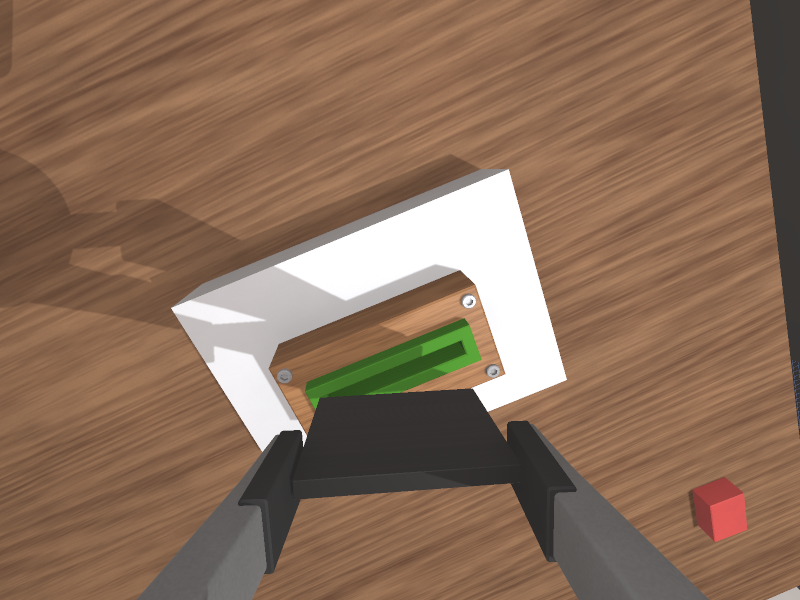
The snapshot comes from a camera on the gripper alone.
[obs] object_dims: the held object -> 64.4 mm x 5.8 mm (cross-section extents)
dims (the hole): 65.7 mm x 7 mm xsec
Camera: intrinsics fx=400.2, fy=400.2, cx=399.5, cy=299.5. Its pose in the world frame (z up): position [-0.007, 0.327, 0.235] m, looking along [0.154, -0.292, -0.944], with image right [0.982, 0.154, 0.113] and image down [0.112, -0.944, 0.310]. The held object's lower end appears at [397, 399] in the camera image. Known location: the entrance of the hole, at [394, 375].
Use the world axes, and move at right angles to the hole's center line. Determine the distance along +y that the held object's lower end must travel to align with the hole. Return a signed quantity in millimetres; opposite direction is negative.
5.7

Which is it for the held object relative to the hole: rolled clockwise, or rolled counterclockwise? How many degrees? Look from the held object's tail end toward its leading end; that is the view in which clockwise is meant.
20° clockwise

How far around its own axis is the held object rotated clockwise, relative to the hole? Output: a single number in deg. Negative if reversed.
20

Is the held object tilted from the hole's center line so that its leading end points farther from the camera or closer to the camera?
farther

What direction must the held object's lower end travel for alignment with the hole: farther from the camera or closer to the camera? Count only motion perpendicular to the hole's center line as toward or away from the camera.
closer

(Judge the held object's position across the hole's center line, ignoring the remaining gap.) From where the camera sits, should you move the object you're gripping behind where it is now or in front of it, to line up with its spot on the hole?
In front

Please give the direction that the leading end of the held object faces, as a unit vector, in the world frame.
[0.07, -0.14, -0.99]

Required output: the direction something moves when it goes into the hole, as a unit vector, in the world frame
[0.00, 0.00, -1.00]

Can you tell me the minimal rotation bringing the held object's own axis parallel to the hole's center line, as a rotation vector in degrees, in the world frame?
[8, 4, 0]

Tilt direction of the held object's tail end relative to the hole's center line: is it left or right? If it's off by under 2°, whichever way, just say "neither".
neither
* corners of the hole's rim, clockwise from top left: [322, 397], [461, 341], [466, 354], [329, 410]
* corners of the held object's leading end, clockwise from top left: [319, 397], [472, 388], [472, 400], [320, 410]
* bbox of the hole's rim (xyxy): [322, 341, 466, 410]
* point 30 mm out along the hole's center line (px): [402, 415]
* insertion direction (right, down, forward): [-0.11, -0.31, 0.94]
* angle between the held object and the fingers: 3°
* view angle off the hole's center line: 29°
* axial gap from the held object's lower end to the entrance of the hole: 9.7 mm
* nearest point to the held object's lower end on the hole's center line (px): [397, 387]
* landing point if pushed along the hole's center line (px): [394, 387]
